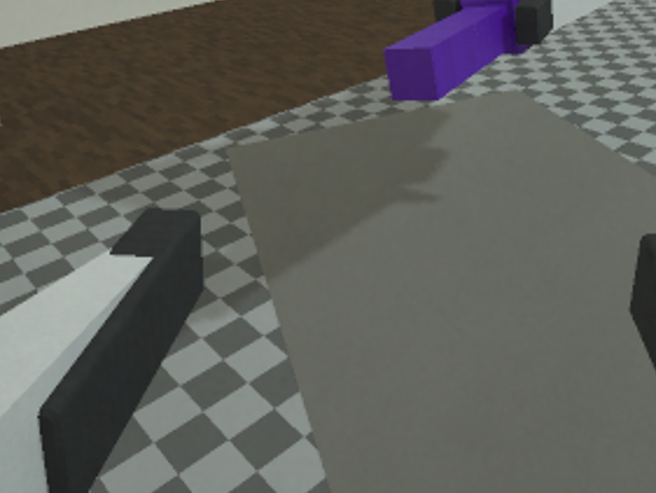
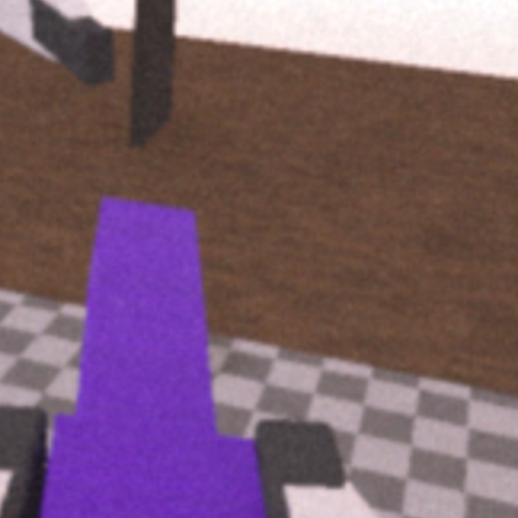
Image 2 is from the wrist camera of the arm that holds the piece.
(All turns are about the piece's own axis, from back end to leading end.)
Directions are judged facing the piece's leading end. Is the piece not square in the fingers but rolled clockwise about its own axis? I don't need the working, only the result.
no

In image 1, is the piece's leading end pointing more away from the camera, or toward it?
toward

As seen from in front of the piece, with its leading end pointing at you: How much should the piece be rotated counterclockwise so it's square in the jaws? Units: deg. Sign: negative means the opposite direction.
-7.5
